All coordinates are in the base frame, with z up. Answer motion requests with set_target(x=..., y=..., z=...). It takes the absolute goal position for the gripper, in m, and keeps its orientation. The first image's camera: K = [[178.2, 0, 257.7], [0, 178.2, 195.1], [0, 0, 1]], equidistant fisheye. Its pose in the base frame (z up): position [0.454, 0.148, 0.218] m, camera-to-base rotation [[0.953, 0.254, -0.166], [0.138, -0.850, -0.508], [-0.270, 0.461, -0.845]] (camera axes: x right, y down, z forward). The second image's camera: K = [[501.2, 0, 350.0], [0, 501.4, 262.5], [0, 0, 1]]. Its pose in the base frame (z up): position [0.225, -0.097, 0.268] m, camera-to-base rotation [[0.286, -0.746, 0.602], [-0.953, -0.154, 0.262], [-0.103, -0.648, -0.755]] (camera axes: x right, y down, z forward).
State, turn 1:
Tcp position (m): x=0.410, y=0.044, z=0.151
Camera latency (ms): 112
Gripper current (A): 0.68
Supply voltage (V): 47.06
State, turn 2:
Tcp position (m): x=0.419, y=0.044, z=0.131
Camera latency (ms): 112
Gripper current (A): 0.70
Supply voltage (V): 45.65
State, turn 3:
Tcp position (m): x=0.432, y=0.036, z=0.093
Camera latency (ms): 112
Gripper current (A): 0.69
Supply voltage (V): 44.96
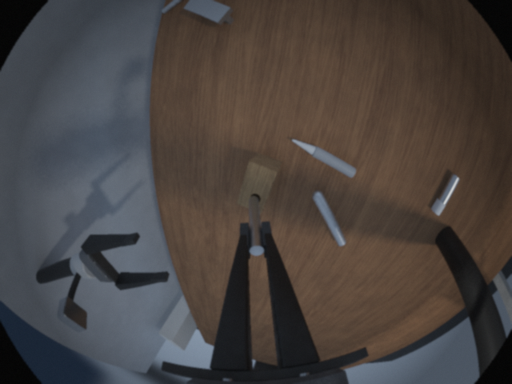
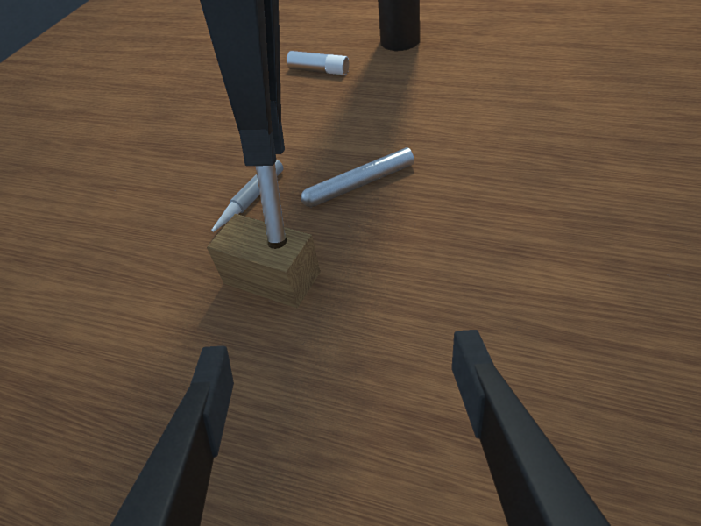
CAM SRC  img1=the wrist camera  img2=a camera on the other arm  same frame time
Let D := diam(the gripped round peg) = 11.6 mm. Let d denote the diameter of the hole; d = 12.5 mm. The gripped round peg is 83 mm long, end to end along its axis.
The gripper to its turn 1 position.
set_target(x=0.410, y=0.044, z=0.151)
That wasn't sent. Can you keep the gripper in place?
set_target(x=0.432, y=0.036, z=0.093)
